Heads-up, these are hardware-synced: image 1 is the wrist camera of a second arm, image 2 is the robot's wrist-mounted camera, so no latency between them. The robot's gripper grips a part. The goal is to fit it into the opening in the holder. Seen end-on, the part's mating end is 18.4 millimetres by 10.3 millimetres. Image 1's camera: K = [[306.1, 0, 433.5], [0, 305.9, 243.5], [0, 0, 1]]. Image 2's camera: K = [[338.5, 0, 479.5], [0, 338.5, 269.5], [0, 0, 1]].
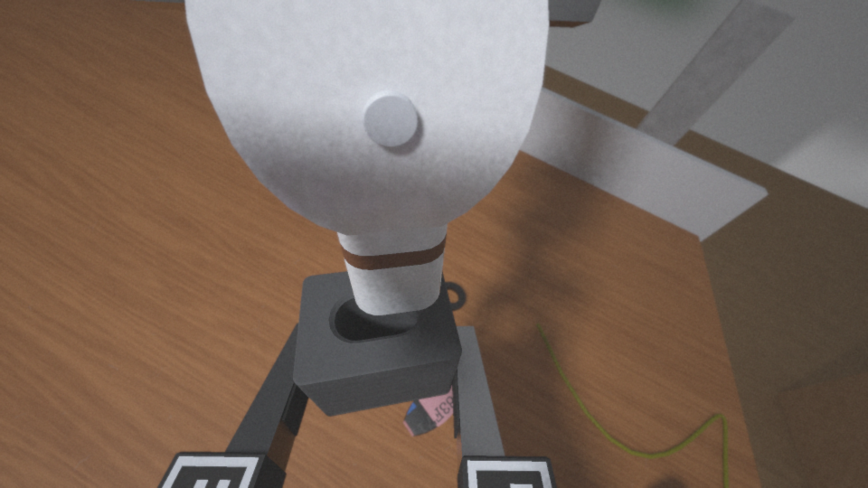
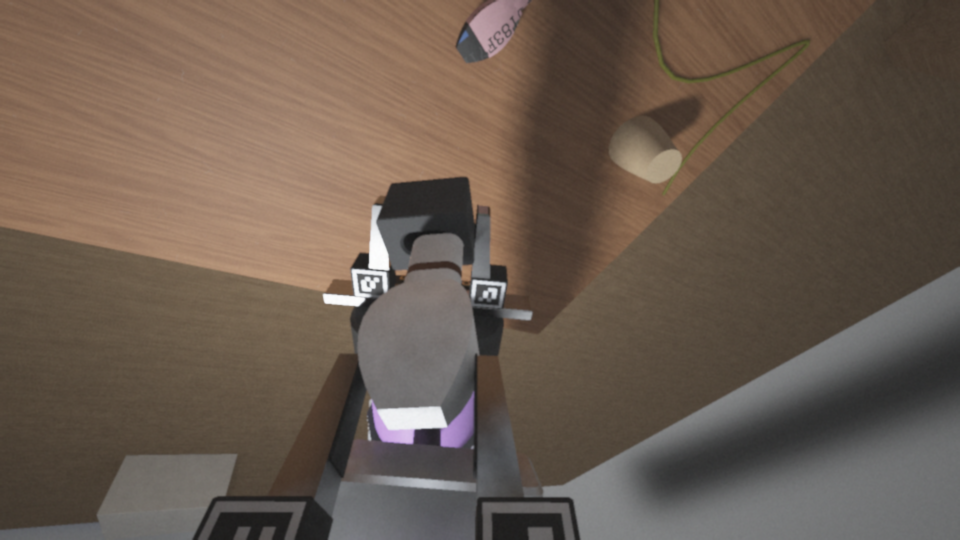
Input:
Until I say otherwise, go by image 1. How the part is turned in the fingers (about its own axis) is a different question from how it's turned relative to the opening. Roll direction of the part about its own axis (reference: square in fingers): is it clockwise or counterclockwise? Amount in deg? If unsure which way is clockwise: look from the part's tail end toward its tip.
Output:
counterclockwise, 7.1 degrees

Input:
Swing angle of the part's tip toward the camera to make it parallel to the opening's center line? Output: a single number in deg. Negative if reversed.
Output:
-1.5

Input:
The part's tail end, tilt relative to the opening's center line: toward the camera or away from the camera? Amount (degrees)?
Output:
away, 1.5 degrees

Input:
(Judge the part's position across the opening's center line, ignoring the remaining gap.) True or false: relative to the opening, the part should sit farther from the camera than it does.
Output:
False

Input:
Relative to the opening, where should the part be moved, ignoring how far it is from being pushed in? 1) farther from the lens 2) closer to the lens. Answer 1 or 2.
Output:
2
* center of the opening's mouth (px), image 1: (377, 312)
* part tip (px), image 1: (398, 293)
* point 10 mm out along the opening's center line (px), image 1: (372, 288)
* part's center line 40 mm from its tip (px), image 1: (385, 114)
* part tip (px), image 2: (438, 245)
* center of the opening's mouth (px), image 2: (427, 243)
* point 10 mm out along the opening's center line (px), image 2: (424, 261)
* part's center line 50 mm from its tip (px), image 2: (421, 361)
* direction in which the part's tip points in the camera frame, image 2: [0.00, -0.66, 0.75]
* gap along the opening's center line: 3.8 mm
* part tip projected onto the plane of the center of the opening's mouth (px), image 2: (439, 238)
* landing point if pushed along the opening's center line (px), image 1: (398, 301)
